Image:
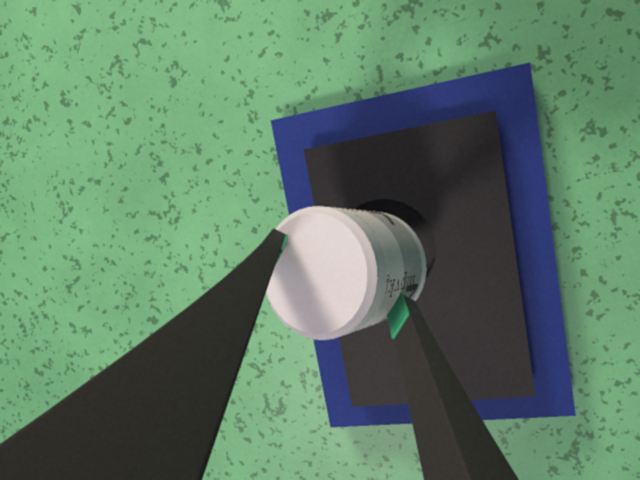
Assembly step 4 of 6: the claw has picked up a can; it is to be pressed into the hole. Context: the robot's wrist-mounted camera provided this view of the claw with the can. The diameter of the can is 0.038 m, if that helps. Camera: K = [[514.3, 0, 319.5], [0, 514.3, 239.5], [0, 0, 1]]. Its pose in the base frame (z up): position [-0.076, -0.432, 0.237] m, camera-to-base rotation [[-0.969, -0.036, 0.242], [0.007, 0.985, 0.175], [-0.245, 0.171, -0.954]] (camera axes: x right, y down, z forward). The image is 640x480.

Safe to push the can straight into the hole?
No. Tilt the can's tail end 16.7° to the right and 8.4° toward the bottom of the picture, pivoting on its leading end. Then slide it straight in.
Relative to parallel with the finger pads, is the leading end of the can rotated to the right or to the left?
Right
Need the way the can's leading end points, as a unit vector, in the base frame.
[-0.29, 0.15, -0.95]
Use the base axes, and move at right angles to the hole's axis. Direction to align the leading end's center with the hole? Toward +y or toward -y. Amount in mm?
+y, 0.4 mm
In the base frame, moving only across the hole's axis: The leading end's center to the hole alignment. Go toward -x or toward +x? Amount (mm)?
+x, 1.3 mm
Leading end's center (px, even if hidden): (376, 265)
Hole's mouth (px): (384, 249)
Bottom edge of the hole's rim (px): (383, 298)
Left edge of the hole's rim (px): (334, 247)
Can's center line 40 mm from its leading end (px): (318, 272)
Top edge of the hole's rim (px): (385, 199)
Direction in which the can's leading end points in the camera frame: [0.51, -0.01, 0.86]
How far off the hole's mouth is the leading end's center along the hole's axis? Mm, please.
Unclear from nearly end-on: roughly 20 to 43 mm. A look from the side would settle it.
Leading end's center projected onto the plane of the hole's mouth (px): (387, 248)
